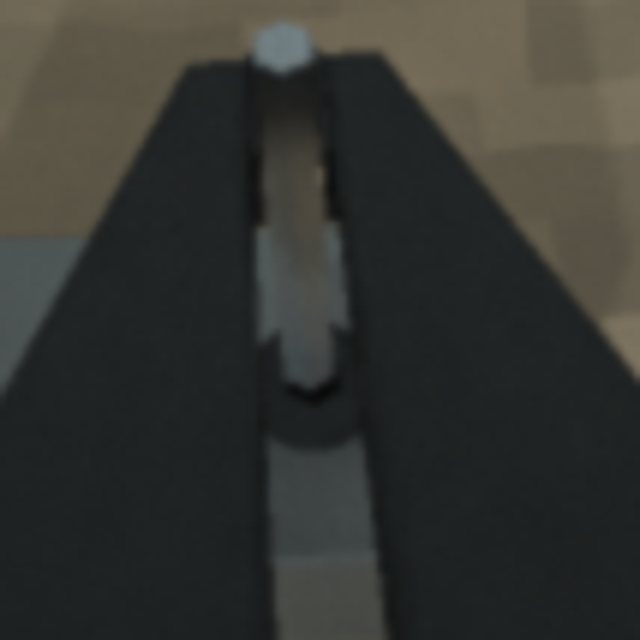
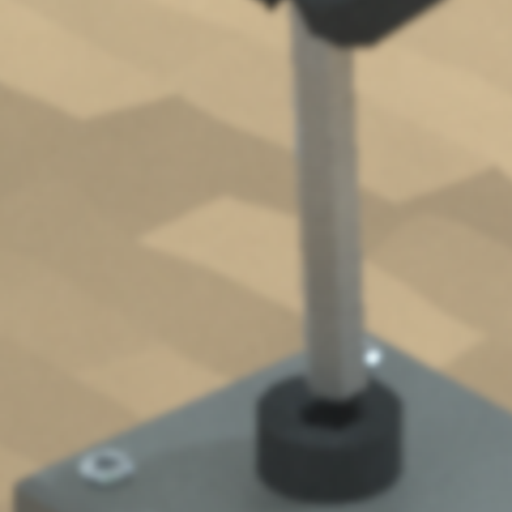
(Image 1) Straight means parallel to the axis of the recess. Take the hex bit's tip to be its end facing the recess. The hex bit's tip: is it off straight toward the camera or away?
Toward, by 5.4°.
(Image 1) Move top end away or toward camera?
toward
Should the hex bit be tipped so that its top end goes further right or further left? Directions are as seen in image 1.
right
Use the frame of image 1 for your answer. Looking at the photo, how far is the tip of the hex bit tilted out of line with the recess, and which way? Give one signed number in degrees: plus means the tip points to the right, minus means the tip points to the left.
3.5°
